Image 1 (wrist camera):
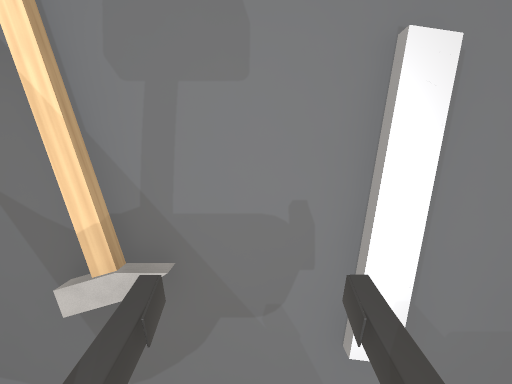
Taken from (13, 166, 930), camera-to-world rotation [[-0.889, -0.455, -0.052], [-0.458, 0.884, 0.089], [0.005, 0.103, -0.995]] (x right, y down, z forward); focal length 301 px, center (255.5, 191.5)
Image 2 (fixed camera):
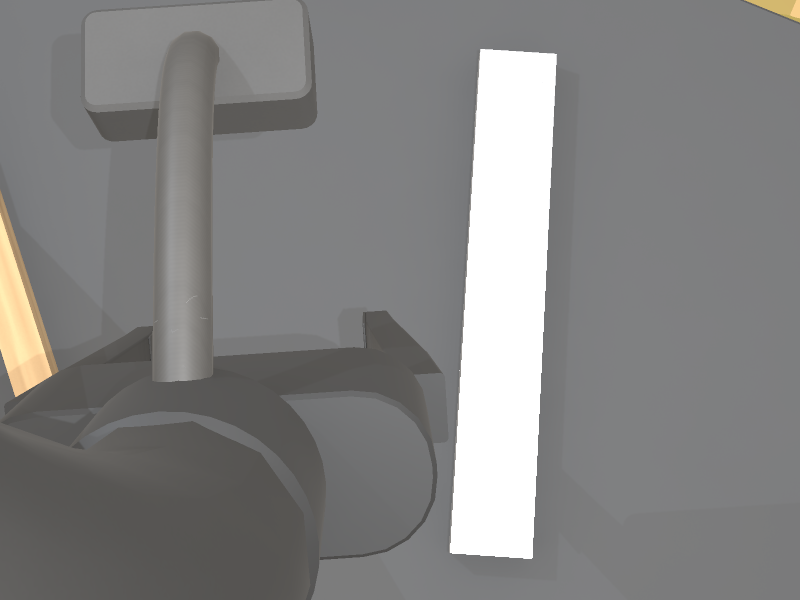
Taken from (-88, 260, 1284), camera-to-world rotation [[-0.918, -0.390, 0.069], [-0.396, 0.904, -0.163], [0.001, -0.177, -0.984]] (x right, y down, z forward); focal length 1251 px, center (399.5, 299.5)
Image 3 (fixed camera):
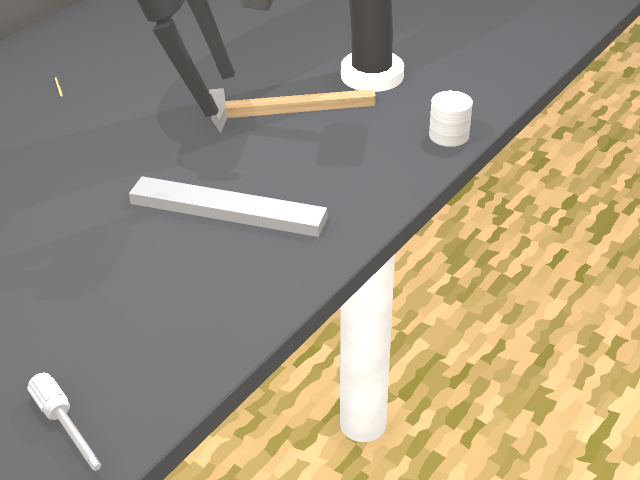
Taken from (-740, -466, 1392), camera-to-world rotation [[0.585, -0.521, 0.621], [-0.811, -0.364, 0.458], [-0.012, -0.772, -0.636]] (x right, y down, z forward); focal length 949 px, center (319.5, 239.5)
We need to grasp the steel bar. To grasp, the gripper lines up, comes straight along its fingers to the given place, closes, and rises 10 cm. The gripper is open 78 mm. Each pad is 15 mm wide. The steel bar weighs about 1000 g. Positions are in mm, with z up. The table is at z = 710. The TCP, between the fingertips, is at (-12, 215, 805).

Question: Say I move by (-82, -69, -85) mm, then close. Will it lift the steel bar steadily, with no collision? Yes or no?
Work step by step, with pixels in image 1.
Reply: Open fingertips: (346, 205) and (456, 205)
Their height above the table: 10 mm
Way in: clear.
The fingers overlap it by 9 mm from their tips.
Width at the pads: 38 mm
Once gripped, the pads press on it about 5° from head-on.
Weight: about 1000 g
Center of mass: (397, 203)
The pads can hold that.
Answer: Yes

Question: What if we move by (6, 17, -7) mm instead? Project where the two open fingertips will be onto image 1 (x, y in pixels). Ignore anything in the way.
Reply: (140, 306) and (310, 306)

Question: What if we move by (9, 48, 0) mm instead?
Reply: (98, 370) and (274, 370)

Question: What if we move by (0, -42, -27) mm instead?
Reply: (214, 195) and (368, 196)

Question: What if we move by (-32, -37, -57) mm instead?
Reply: (264, 221) and (391, 221)
